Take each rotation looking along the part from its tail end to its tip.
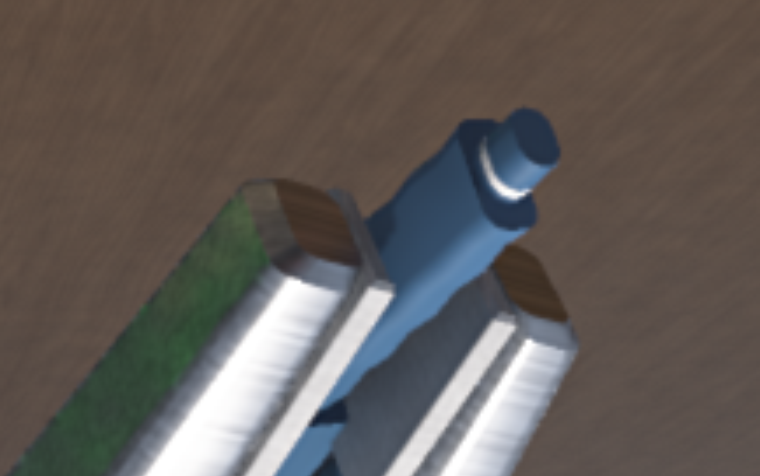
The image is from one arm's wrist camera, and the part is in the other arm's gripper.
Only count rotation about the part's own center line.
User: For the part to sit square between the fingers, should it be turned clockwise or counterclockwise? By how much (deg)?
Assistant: 15° counterclockwise
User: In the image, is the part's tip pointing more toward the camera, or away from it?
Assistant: toward
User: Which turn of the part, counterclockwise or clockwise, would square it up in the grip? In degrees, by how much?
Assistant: 15° counterclockwise
